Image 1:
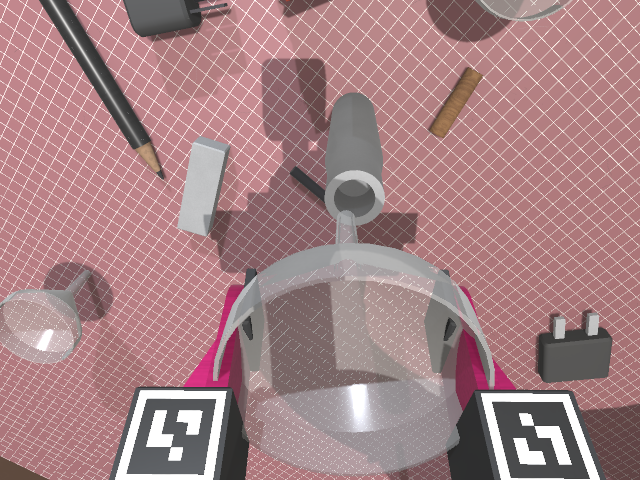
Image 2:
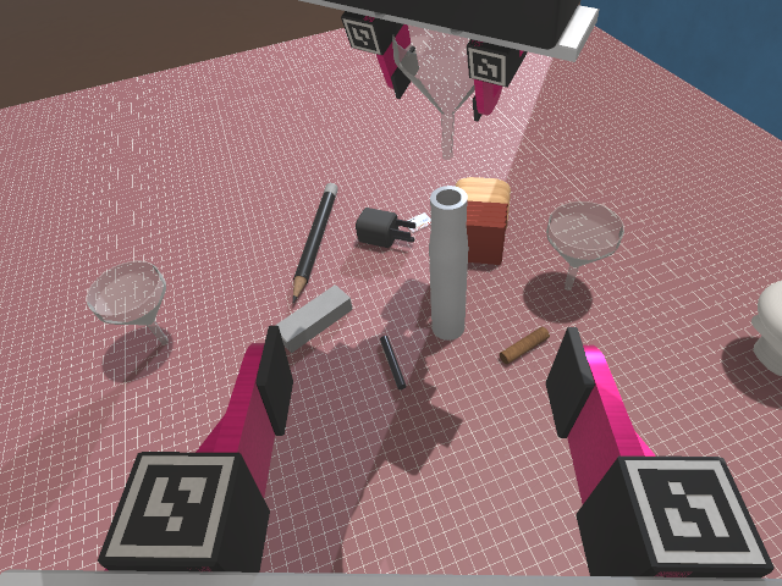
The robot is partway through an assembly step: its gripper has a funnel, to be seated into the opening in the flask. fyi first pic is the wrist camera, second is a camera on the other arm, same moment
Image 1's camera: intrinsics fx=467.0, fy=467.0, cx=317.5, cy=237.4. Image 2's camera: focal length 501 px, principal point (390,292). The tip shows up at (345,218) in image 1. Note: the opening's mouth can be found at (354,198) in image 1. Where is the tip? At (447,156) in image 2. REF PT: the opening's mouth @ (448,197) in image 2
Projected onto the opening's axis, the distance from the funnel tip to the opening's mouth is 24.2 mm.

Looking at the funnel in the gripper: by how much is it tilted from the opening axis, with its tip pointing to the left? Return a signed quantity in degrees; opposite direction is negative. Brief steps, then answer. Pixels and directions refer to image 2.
Tip at (447,156)
50 mm back along its center line: (448,68)
If it were straight, that would be at (447,66)
The difference has a component of 1.0 px to the right
At about 2.15 px/mm, that's 1.0 / 2.15 = 0.5 mm
Its tail end leans asin(0.5 / 50) = 1° that way, so its tip points to the left
Answer: 1
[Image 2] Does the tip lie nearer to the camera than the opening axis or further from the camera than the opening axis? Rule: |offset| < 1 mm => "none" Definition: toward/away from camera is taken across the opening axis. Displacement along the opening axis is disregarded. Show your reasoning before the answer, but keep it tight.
Image 2: tip at (447,156), opening at (448,197)
Image 1: tip at (345,218), opening at (354,198)
Let g be the gap along the axis, d the offset away from image 2's camera, and s the offset to the right in image 2
s ≈ -0.8 mm
In image 2 it looks 21.7 mm out along the axis: 0.77 g + 0.63 d = 21.7
In image 1 it looks 5.9 mm out along the axis: 0.4 g - 0.84 d - 0.38 s = 5.9
Solving: g = 24.2 mm, d = 4.9 mm
Answer: Further
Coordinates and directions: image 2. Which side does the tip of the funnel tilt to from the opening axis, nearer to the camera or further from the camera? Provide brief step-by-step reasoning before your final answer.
If it were straight, the funnel would be seen about 55° from end-on
It's seen about 53° from end-on
Its tail end leans 55 - 53 = 2° nearer to the camera, so its tip points further from the camera
Answer: Further
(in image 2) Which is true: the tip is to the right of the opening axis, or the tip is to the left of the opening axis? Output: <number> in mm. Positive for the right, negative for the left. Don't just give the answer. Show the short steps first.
Tip at (447,156), opening at (448,197)
Gap along the axis ≈ 24.2 mm
Pushed straight in, it lands at (447,192)
Its miss has a component of 1.4 px to the left
Scale that way ≈ 1.74 px/mm
Offset = 1.4 / 1.74 = 0.8 mm
Answer: -0.8
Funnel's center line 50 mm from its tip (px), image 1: (349,327)
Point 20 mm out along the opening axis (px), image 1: (354,223)
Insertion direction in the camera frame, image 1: [0.06, -0.47, 0.88]
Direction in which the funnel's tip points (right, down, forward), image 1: [0.04, -0.50, 0.87]
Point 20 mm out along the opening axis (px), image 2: (448,168)
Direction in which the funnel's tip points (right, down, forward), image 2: [0.08, 0.61, 0.79]
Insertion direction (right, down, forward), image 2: [0.09, 0.64, 0.76]
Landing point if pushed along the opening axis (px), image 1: (346,188)
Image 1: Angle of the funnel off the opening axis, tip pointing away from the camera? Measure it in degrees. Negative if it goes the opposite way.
-2
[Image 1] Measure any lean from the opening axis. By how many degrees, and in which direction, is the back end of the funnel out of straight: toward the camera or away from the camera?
2°, away from the camera
